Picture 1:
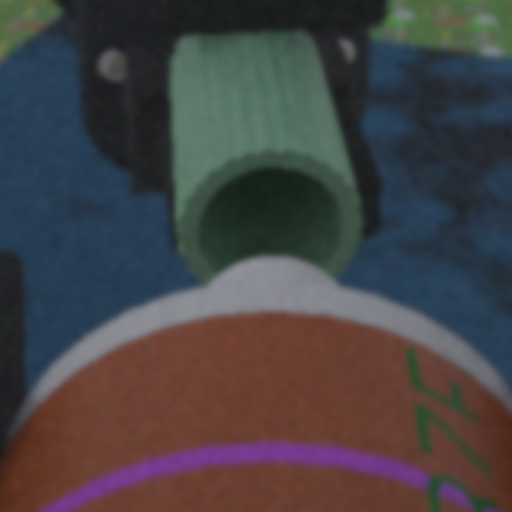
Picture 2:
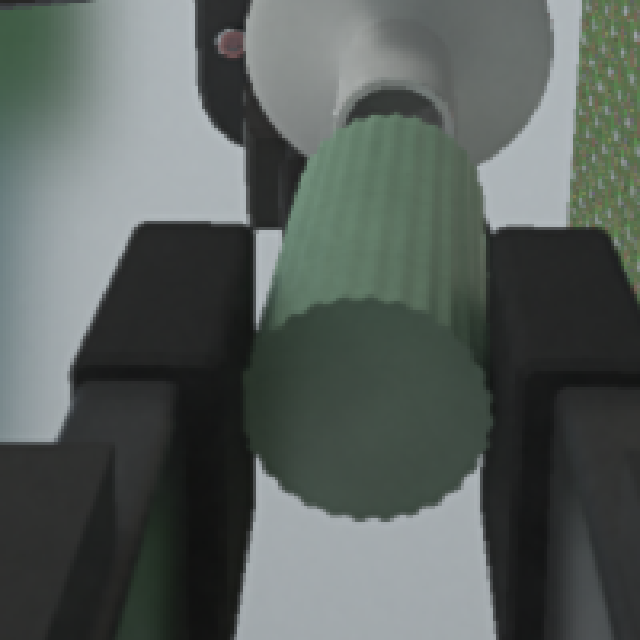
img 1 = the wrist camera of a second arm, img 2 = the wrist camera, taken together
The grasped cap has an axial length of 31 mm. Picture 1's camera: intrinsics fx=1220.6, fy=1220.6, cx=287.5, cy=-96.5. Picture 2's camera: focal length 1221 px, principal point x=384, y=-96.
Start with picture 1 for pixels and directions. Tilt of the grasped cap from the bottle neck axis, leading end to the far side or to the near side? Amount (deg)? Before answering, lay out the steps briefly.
Leading end at x=270, y=229
30 mm back along its center line: x=245, y=72
If it were straight, that would be at x=272, y=79
The difference has a component of 7.7 px to the near side
At about 7.98 px/mm, that's 7.7 / 7.98 = 1.0 mm
Its back end leans asin(1.0 / 30) = 2° that way, so its leading end points to the far side
Answer: Far side, 2 deg
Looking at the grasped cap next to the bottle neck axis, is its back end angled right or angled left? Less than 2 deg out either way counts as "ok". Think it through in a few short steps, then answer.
Leading end at x=270, y=229
30 mm back along its center line: x=245, y=72
If it were straight, that would be at x=272, y=79
The difference has a component of 26.9 px left
At about 8.82 px/mm, that's 26.9 / 8.82 = 3.0 mm
Its back end leans asin(3.0 / 30) = 6° that way, so its leading end points right
Answer: Left
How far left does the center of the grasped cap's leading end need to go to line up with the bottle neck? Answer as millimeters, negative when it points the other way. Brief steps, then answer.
Leading end at x=270, y=229, bottle neck at x=273, y=322
Gap along the axis ≈ 13.0 mm
Pushed straight on, it lands at x=269, y=322
Its miss has a component of 3.8 px left
Scale that way ≈ 12.48 px/mm
Offset = 3.8 / 12.48 = 0.3 mm
Answer: -0.3
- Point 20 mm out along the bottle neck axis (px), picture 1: x=274, y=188
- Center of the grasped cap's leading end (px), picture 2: x=391, y=201
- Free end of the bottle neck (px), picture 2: x=394, y=133
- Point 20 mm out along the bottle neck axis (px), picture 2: x=389, y=248
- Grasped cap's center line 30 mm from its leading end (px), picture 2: x=365, y=405
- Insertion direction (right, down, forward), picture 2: [0.03, -0.31, 0.95]
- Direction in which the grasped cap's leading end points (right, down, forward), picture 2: [0.06, -0.21, 0.97]
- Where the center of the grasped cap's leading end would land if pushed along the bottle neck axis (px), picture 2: x=394, y=130
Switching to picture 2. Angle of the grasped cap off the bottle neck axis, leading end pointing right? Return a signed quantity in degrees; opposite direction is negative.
2
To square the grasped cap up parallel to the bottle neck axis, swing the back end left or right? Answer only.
Right
